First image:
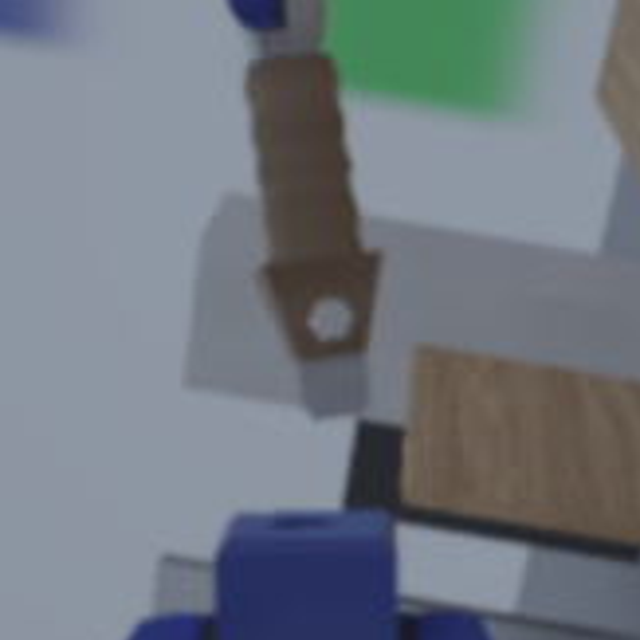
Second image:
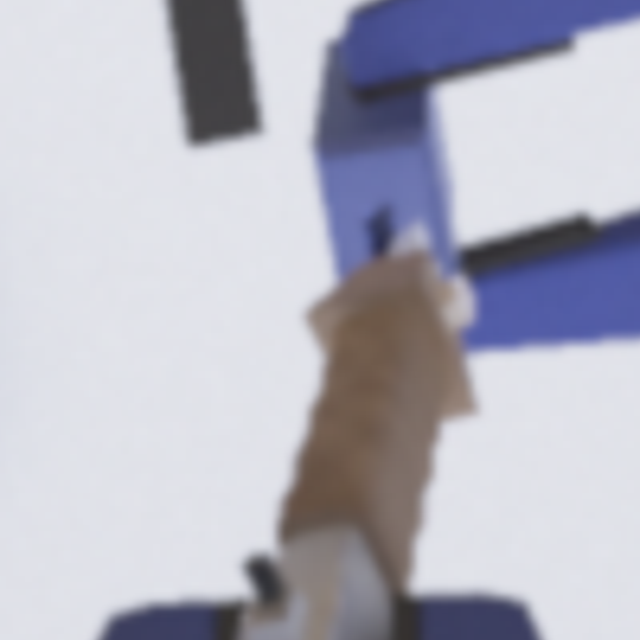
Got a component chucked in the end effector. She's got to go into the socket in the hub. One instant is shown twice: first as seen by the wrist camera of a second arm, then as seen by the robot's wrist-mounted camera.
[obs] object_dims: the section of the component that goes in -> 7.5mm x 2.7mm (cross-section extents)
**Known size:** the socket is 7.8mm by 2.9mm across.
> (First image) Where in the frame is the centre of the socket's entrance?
(302, 522)
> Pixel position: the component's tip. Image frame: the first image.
(337, 417)
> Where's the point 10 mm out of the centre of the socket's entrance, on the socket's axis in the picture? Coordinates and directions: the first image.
(301, 432)
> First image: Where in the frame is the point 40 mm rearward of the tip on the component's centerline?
(288, 61)
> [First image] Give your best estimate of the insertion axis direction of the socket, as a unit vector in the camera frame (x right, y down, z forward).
[0.01, 1.00, -0.02]
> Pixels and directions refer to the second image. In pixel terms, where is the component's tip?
(420, 248)
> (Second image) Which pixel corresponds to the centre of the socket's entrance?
(382, 240)
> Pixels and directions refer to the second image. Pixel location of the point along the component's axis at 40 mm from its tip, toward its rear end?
(338, 570)
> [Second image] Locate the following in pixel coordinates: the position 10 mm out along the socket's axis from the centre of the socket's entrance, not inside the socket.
(381, 285)
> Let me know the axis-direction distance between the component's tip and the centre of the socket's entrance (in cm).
1.3 cm
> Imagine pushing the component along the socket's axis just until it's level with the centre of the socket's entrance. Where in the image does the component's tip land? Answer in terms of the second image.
(419, 194)
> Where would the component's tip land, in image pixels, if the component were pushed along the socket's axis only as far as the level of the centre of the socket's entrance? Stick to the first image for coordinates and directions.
(338, 535)
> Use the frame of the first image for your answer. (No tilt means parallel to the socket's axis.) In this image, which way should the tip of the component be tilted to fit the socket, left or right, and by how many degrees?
Left, 7 degrees
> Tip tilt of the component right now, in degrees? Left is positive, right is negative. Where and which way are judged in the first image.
-7°
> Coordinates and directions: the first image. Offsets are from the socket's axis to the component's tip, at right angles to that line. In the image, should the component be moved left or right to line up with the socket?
Left
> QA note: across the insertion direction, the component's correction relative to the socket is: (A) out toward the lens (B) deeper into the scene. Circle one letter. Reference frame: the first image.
B
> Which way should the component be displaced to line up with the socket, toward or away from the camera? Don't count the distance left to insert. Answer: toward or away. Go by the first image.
away
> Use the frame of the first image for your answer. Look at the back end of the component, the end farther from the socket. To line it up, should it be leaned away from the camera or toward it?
Toward it
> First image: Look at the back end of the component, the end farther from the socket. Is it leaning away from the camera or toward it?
Away
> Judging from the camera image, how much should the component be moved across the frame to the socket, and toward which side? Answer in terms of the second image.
4 mm toward the left
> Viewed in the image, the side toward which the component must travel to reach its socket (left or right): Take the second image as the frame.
Left
